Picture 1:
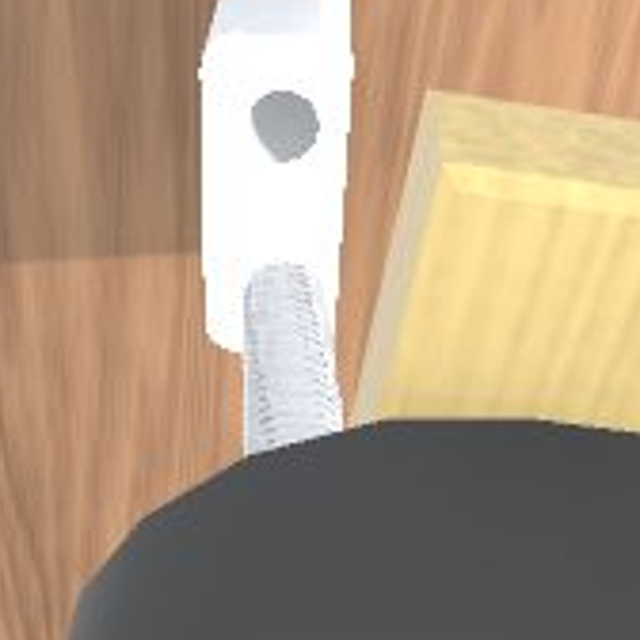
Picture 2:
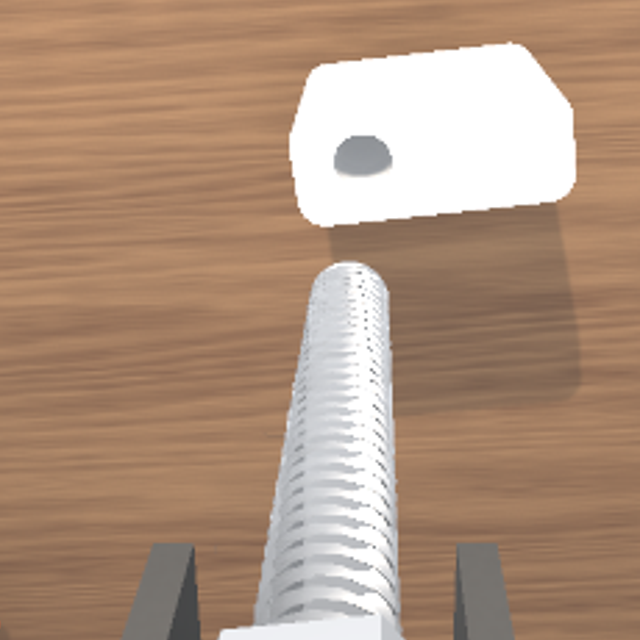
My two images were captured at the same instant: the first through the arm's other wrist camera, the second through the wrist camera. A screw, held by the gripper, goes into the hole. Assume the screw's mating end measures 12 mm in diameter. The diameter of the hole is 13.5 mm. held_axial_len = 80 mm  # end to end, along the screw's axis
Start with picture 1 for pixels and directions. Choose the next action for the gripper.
Tilt the screw's rear end 4 degrees left, pivoting on its tip. Move the screw 3 mm left and 1 mm to the far side. Then guide it straight in.
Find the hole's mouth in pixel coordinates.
(282, 126)
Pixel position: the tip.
(284, 295)
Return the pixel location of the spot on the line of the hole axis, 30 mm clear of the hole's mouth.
(275, 197)
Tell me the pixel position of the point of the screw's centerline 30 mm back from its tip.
(292, 420)
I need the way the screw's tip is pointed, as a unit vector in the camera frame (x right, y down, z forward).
[-0.02, -0.68, 0.73]
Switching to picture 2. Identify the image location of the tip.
(349, 296)
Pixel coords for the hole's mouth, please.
(362, 161)
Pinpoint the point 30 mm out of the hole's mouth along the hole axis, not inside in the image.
(360, 218)
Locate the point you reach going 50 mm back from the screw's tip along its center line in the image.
(332, 543)
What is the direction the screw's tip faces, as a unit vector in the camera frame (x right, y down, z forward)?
[0.00, -0.23, 0.97]
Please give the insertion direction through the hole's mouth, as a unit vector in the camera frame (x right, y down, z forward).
[0.00, -0.30, 0.95]
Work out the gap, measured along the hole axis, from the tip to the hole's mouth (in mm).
64 mm
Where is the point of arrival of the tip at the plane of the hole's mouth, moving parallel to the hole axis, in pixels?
(357, 150)
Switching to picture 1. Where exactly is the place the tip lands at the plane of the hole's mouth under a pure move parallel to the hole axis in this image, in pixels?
(298, 123)
